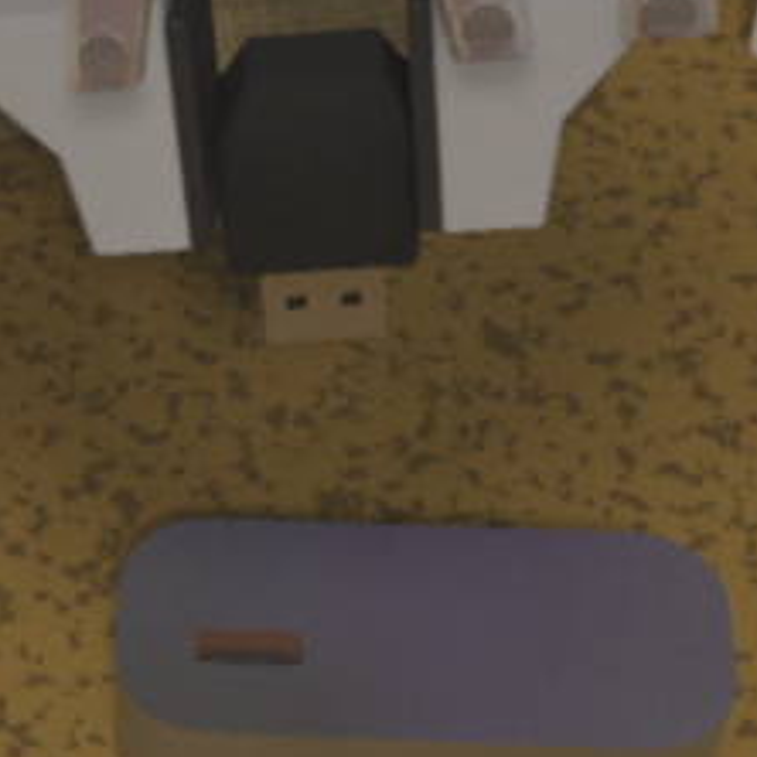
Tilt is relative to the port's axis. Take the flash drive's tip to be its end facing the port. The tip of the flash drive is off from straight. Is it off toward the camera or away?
away
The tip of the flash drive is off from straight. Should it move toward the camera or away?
toward
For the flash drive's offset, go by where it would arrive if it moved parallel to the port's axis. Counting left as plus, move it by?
4.9 mm
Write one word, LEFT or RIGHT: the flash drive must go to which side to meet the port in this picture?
LEFT
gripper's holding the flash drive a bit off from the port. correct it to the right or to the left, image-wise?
to the left
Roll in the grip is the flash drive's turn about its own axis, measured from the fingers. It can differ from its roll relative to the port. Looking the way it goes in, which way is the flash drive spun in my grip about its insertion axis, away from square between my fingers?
Counterclockwise
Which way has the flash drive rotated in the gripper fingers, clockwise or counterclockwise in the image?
Counterclockwise
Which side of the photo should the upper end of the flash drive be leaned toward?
The right.
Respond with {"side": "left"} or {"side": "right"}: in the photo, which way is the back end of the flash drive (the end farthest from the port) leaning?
{"side": "left"}
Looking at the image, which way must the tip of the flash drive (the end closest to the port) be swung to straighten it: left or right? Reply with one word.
left
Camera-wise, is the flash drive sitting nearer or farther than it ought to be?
nearer
